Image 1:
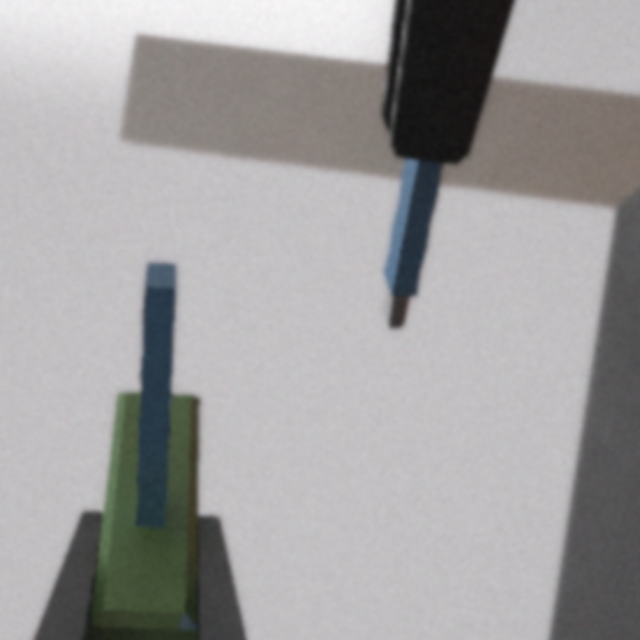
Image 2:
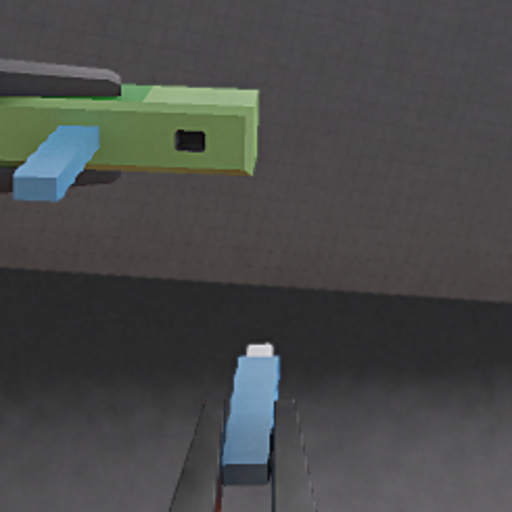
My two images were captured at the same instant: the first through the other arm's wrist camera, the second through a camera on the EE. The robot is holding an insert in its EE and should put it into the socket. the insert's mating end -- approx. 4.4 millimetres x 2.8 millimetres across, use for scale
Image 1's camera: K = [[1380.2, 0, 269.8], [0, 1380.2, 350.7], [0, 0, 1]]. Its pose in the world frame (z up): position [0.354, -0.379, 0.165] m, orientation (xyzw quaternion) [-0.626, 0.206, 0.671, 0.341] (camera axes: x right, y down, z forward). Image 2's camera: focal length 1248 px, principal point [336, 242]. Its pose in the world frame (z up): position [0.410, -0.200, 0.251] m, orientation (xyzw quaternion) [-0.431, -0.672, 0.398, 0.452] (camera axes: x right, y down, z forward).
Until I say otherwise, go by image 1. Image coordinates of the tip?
[392, 322]

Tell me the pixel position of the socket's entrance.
[156, 428]

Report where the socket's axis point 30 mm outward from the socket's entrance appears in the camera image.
[165, 229]

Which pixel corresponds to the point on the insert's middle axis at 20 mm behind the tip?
[418, 194]

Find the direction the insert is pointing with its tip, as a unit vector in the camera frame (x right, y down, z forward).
[-0.13, 0.85, 0.51]

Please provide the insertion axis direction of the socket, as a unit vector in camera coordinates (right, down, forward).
[-0.08, 0.86, 0.51]

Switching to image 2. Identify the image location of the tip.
[260, 350]

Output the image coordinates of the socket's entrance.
[190, 141]

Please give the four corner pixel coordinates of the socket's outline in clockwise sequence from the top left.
[175, 130], [205, 131], [204, 151], [175, 150]

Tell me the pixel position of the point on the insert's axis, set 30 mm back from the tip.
[249, 440]

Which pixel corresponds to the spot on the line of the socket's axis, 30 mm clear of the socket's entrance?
[168, 187]

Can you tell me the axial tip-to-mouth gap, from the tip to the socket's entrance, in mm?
11 mm

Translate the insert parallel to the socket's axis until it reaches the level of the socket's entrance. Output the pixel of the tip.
[263, 326]

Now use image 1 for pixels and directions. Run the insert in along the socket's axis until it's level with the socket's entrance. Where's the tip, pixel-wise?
[383, 388]

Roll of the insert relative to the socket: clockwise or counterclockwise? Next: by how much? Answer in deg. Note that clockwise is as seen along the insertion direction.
Counterclockwise, 4 degrees

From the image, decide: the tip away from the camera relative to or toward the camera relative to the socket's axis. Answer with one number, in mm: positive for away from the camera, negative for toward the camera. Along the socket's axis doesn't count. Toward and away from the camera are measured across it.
16

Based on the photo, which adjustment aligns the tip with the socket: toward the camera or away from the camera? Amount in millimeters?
Toward, 16 mm

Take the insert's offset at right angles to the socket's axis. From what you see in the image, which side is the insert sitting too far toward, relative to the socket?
The right

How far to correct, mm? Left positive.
31 mm

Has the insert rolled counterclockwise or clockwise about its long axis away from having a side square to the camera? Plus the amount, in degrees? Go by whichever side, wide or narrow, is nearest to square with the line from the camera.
Can't tell exactly from this view: somewhere between 8 degrees counterclockwise and 38 degrees counterclockwise. I'd look again from closer, or from another side.

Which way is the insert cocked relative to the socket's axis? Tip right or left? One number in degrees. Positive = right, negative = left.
-3

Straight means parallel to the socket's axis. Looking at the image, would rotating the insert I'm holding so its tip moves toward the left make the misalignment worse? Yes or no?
Yes

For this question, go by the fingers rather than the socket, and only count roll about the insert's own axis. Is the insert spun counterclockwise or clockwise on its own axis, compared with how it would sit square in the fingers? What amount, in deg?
Counterclockwise, 4 degrees

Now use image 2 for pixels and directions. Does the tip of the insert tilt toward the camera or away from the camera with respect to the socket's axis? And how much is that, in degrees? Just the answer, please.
Toward, 3 degrees

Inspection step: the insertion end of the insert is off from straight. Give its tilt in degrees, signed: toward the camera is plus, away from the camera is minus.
3°

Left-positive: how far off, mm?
-20 mm
